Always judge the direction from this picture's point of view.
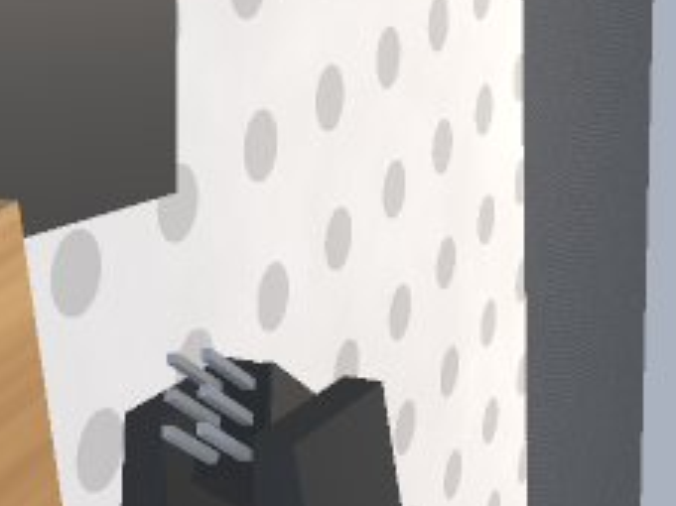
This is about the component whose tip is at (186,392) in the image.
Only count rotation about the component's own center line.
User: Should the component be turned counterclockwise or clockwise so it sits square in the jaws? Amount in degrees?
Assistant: Clockwise, 14°
